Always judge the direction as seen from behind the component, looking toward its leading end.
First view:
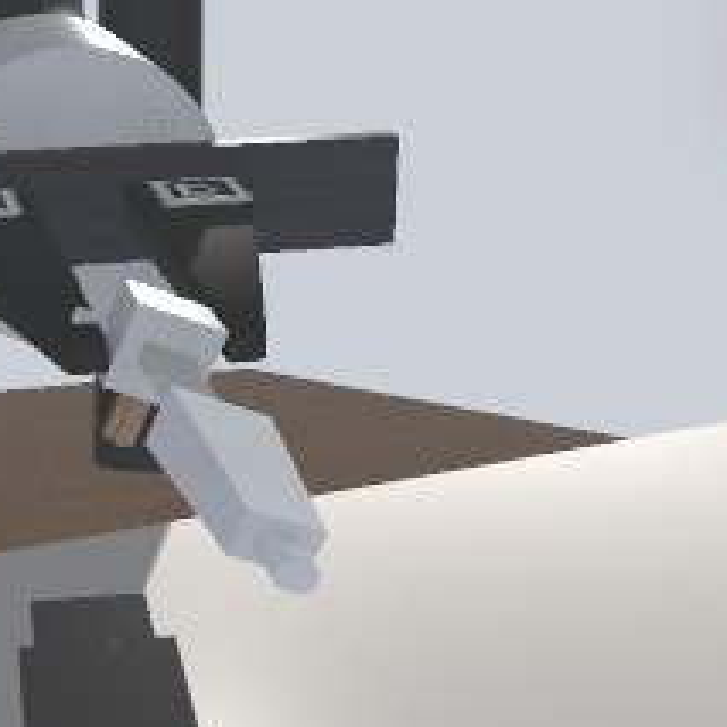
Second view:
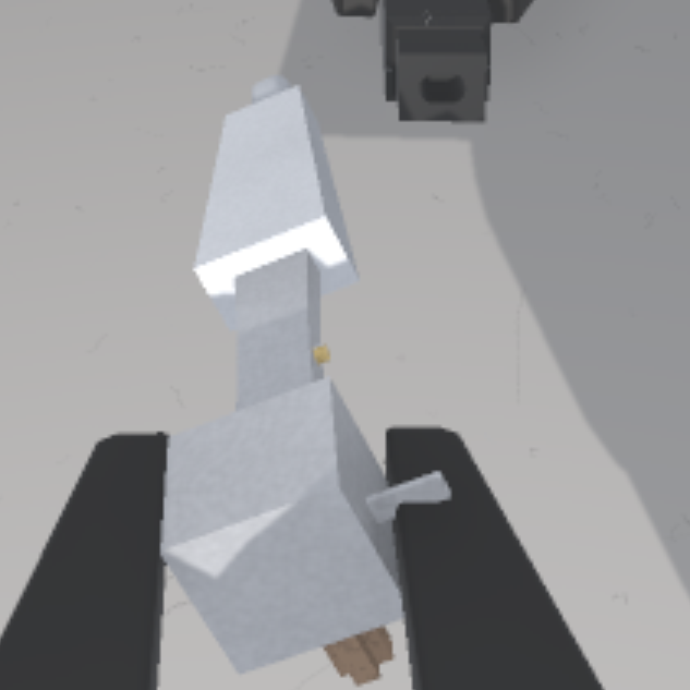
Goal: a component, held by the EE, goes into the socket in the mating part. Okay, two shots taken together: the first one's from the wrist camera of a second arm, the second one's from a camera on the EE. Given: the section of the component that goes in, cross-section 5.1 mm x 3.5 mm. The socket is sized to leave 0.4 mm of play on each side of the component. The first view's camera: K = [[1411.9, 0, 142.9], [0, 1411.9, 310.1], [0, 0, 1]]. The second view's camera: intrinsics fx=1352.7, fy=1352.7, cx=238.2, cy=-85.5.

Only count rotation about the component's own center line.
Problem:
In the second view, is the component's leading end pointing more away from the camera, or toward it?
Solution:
away
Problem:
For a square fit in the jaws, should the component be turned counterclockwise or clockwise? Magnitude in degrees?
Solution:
24° clockwise
